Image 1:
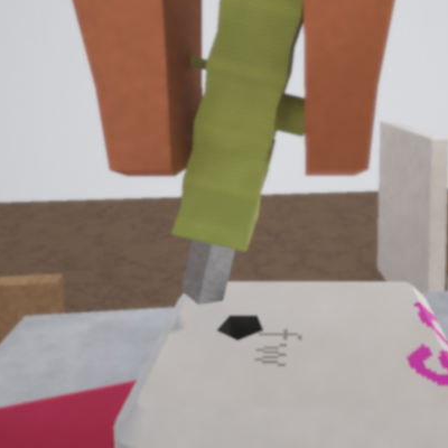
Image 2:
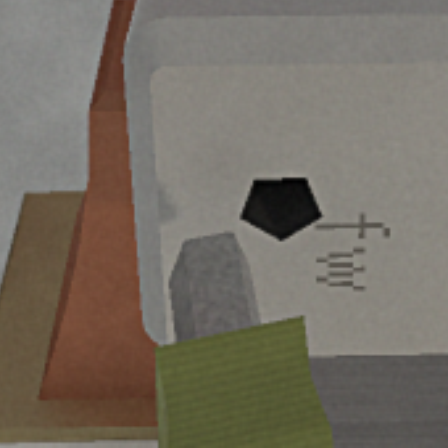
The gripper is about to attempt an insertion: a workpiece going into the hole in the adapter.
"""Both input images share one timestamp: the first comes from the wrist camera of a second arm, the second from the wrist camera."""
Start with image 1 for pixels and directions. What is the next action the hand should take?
Swing the workpiece's rear end 12.7° left and 5.4° to the far side, pivoting on its leading end. Move the workpiece 3.8 mm right and 0.8 mm to the near side. Then slide it straight in.
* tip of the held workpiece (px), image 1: [203, 292]
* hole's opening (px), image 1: [240, 326]
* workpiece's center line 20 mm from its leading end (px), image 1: [243, 112]
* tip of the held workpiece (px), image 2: [208, 260]
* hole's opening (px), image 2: [280, 206]
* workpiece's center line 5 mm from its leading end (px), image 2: [222, 342]
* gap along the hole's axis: 3.7 mm
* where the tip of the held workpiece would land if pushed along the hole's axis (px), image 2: [214, 207]
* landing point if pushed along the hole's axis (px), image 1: [204, 325]

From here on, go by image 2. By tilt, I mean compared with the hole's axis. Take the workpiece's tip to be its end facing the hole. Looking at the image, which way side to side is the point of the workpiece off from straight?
Left
